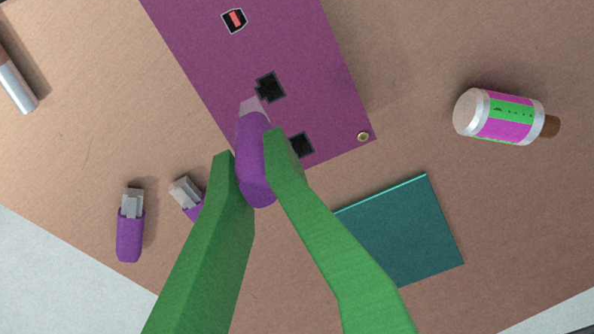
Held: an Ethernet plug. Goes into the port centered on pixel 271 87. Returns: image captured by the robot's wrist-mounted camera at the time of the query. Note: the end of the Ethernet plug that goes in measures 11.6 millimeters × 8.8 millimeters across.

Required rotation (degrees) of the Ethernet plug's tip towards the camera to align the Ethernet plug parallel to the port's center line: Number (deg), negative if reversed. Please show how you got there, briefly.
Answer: If it were straight, the Ethernet plug would be seen about 31° from end-on
It's seen about 28° from end-on
Its back end leans 31 - 28 = 3° nearer to the camera, so its tip points further from the camera
Answer: 3
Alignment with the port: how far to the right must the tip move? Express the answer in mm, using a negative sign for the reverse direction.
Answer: 8.1
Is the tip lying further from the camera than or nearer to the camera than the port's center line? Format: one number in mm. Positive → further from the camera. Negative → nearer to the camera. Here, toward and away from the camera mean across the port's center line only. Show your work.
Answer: Tip at (254,111), port at (271,87)
Gap along the axis ≈ 40.2 mm
Pushed straight in, it lands at (247,63)
Its miss has a component of 28.5 px nearer to the camera
Scale that way ≈ 2.07 px/mm
Offset = 28.5 / 2.07 = 13.8 mm
Answer: -13.8
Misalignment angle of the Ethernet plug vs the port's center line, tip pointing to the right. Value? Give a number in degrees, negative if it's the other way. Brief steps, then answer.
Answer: Tip at (254,111)
50 mm back along its center line: (258,188)
If it were straight, that would be at (267,194)
The difference has a component of 8.1 px to the left
At about 3.3 px/mm, that's 8.1 / 3.3 = 2.5 mm
Its back end leans asin(2.5 / 50) = 3° that way, so its tip points to the right
Answer: 3
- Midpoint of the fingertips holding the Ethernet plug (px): (258,162)
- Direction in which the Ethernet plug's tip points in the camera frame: [0.04, -0.61, 0.79]
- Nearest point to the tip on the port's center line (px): (281,137)
